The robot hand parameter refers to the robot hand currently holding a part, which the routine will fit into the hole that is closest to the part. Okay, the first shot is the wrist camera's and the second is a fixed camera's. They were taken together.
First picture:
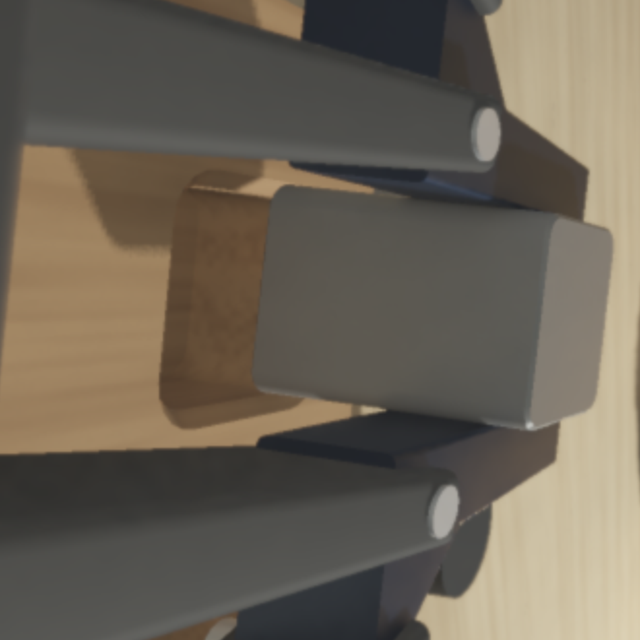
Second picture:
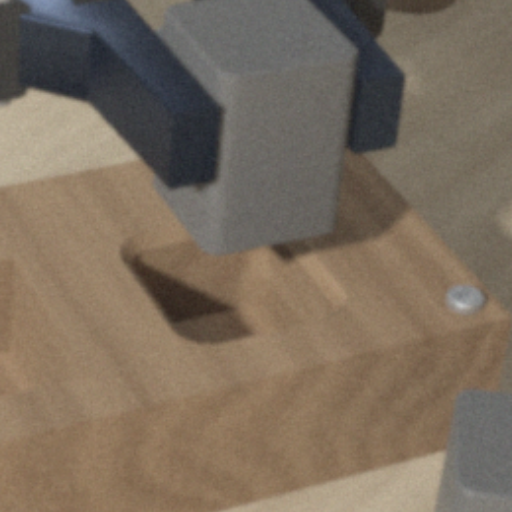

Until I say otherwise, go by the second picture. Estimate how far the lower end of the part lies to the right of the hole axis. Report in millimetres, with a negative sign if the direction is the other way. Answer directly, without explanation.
0.5
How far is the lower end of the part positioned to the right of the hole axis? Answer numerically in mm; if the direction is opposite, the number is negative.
0.5
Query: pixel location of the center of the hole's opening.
(232, 274)
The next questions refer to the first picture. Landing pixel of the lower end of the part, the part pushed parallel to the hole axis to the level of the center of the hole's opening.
(241, 279)
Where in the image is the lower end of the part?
(322, 289)
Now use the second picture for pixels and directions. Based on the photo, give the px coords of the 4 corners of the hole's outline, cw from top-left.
(123, 244), (268, 214), (343, 305), (193, 340)
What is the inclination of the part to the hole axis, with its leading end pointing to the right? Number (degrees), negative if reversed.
0.9
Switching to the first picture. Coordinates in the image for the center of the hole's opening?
(256, 299)
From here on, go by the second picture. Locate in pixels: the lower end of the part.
(243, 206)
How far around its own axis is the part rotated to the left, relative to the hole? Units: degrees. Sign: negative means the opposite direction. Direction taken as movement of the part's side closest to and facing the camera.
1.0
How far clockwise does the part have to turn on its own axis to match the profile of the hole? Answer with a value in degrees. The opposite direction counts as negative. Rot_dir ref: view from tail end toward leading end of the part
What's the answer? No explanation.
-1.0
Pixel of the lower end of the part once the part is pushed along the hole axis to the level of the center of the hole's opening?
(237, 260)
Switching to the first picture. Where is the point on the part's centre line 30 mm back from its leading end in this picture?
(564, 320)
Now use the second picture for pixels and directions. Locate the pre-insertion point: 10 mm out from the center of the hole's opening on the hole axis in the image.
(238, 222)
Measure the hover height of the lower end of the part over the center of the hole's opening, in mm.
10.4 mm
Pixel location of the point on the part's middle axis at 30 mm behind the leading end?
(259, 37)
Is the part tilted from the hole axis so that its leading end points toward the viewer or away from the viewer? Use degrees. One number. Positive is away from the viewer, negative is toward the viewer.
-1.5
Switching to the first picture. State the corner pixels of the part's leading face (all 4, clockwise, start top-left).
(271, 184), (383, 207), (364, 375), (249, 389)
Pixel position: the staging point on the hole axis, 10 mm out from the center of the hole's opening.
(332, 309)
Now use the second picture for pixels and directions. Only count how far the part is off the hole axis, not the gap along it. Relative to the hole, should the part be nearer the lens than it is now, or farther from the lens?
Nearer
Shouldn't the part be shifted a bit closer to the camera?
Yes
